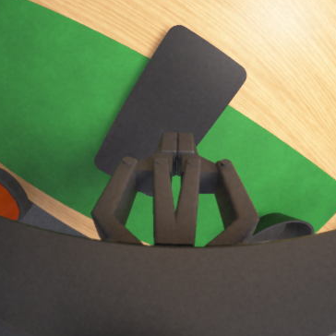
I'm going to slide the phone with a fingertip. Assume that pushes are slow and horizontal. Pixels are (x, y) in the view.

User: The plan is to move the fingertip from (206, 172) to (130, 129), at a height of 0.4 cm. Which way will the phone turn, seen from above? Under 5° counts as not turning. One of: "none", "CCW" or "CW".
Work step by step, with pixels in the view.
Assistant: In the view, it goes mostly left.
The center of mass is at (163, 121).
The push's line passes below the center of mass.
Pushing left, below the center of mass, turns it clockwise.
Answer: CW
